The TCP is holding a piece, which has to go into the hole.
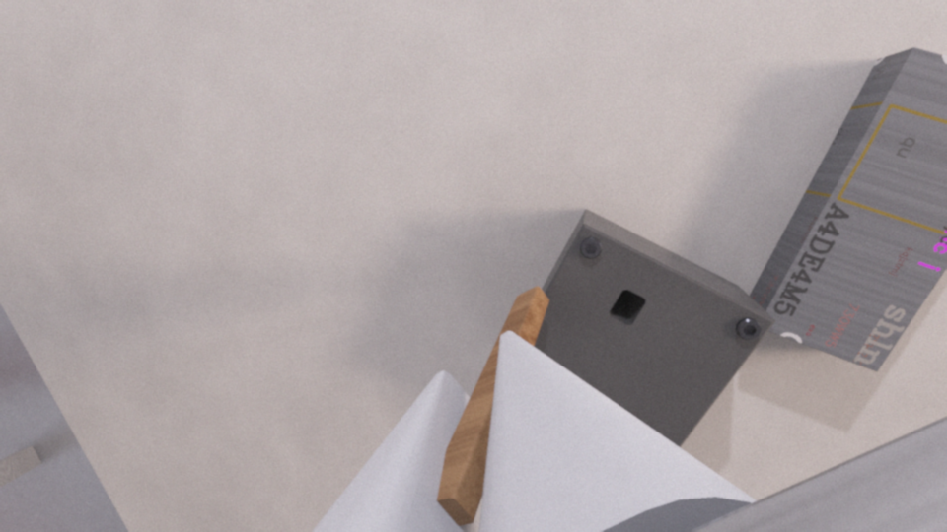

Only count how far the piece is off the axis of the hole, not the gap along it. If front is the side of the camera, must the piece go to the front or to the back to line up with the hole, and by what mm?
To the back, 0.7 mm.
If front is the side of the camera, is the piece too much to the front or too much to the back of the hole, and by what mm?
Too much to the front, 0.7 mm.
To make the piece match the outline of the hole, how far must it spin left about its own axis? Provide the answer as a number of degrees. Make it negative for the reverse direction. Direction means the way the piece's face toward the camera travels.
30
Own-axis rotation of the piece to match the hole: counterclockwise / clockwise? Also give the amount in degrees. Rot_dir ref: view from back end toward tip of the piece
Counterclockwise, 30°
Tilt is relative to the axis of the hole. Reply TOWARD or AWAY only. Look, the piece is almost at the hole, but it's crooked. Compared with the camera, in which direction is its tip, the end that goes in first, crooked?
TOWARD
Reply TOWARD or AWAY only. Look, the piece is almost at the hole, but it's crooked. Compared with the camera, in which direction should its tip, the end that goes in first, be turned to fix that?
AWAY
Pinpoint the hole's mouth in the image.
(627, 307)
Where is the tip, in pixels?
(532, 299)
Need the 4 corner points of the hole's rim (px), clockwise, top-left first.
(624, 287), (647, 299), (630, 327), (607, 314)
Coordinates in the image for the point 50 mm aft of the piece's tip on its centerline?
(486, 413)
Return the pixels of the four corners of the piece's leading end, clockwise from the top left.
(515, 296), (538, 285), (550, 301), (527, 312)
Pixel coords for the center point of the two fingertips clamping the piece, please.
(488, 372)
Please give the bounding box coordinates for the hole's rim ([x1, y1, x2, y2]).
[607, 287, 647, 327]
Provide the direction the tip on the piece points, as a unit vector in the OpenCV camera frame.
[0.31, -0.45, 0.84]
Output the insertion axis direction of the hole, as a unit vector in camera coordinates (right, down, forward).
[0.24, -0.23, 0.94]
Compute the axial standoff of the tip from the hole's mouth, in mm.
4.6 mm
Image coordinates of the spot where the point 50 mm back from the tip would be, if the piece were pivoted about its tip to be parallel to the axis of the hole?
(503, 368)
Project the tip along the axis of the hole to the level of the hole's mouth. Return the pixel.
(534, 294)
